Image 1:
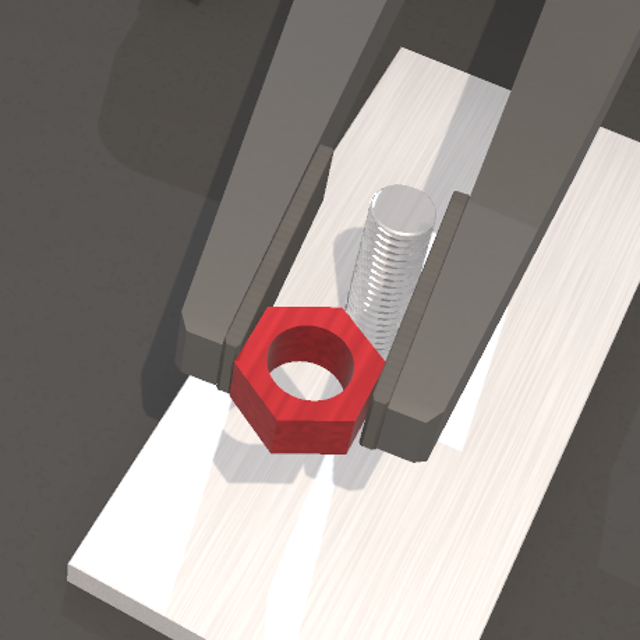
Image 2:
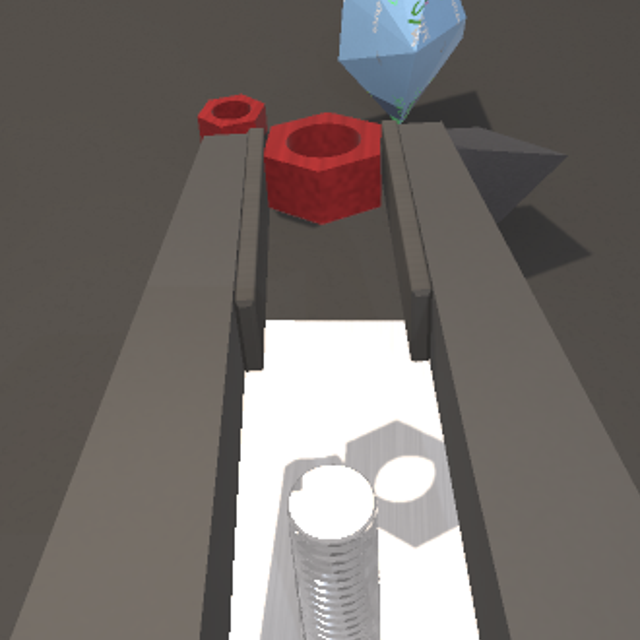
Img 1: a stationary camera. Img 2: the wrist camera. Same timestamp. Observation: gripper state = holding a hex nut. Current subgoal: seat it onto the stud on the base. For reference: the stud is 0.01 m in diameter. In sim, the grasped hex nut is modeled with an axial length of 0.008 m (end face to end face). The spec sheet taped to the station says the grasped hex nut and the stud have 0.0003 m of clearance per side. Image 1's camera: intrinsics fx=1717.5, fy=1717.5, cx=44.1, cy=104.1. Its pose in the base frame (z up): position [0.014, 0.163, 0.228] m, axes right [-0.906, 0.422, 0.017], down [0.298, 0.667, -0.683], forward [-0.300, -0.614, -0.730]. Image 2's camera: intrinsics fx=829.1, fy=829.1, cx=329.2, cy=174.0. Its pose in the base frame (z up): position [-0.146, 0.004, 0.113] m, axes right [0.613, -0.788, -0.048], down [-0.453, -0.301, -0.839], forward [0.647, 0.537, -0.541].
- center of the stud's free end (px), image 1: (403, 208)
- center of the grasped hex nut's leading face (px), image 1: (302, 397)
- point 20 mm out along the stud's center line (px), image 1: (428, 115)
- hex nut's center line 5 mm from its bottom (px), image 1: (307, 377)
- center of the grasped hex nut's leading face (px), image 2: (326, 191)
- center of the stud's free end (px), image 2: (331, 500)
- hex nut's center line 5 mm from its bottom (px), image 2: (324, 161)
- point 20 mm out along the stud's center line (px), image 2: (321, 367)
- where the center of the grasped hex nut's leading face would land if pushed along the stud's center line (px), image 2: (329, 247)
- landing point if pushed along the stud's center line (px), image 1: (293, 441)
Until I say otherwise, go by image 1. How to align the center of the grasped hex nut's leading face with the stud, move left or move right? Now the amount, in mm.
right, 6.9 mm
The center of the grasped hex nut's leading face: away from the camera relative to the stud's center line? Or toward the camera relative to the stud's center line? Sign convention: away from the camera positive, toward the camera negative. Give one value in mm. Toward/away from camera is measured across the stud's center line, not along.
-43.7
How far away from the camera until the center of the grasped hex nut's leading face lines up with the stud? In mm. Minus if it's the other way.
+43.7
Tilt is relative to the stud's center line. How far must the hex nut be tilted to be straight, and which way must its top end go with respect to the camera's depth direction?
4 degrees, top end away from the camera
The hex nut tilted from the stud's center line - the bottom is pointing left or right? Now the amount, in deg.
0 degrees
